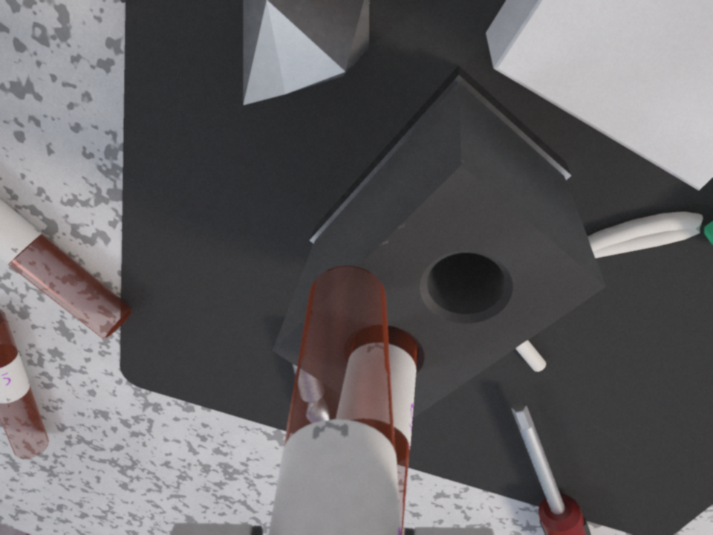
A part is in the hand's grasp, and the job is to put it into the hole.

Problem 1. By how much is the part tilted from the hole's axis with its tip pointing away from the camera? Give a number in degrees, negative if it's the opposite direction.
6
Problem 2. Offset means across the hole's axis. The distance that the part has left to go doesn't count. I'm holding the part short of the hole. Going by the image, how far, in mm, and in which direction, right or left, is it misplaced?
24.6 mm, left
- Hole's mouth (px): (465, 288)
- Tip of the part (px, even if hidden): (347, 296)
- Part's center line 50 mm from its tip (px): (336, 502)
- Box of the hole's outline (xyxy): [426, 256, 505, 318]
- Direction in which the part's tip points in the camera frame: [0.01, -0.49, 0.87]
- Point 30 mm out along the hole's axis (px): (468, 394)
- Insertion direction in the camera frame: [0.14, -0.57, 0.81]
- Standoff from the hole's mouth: 7.2 mm
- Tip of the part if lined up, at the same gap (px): (466, 309)
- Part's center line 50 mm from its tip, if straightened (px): (289, 523)
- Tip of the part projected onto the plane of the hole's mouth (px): (352, 276)
